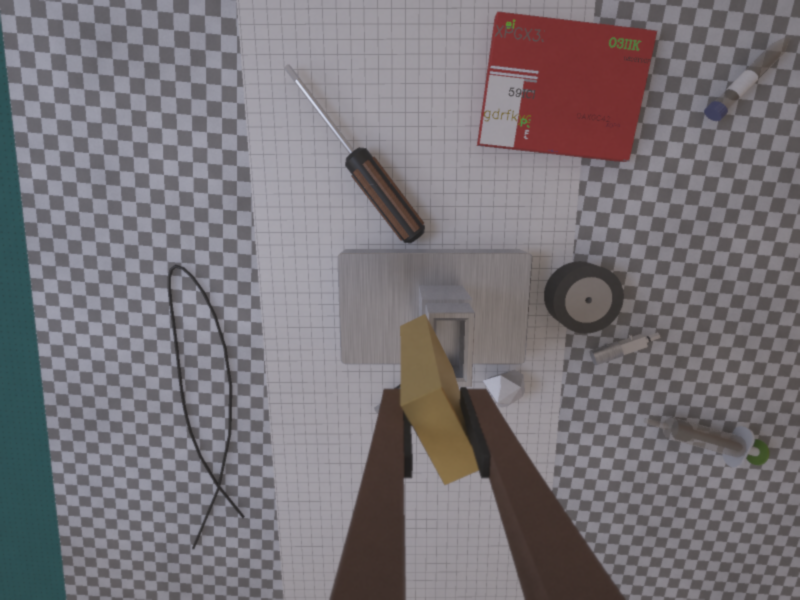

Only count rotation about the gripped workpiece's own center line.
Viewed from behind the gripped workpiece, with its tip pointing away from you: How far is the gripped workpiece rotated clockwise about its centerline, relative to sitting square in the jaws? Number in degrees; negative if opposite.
-26.7
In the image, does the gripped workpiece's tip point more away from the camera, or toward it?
Away
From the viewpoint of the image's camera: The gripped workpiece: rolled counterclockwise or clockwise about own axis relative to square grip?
Counterclockwise
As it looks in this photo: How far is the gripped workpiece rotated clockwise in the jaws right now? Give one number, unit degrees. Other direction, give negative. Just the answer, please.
-26.7
